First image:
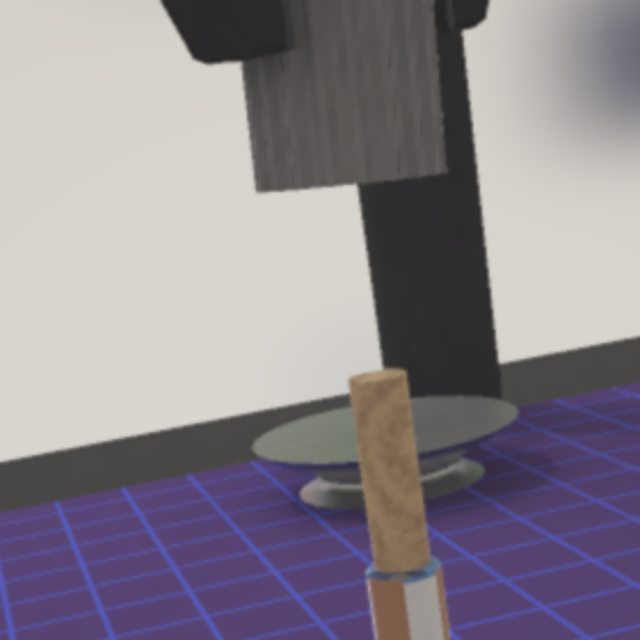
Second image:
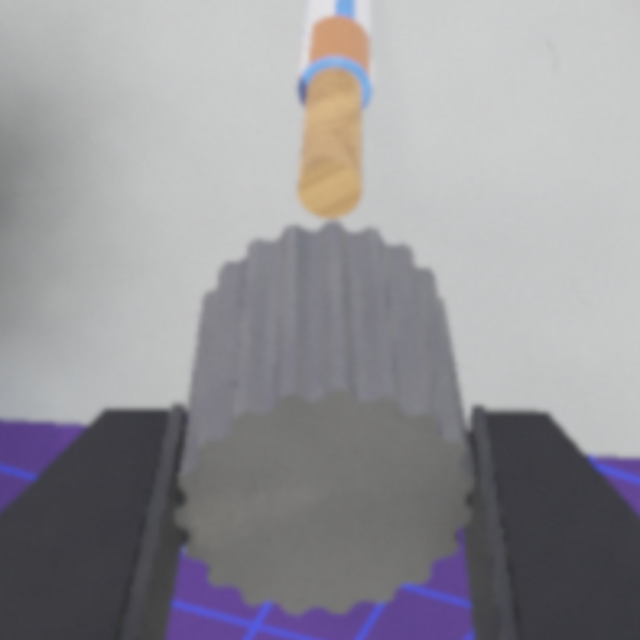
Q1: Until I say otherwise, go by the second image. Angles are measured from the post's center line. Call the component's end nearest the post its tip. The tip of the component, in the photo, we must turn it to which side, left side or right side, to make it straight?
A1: right
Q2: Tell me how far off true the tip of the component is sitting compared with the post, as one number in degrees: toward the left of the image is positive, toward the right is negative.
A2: 3°
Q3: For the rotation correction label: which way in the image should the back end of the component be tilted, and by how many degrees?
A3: Left, 3°
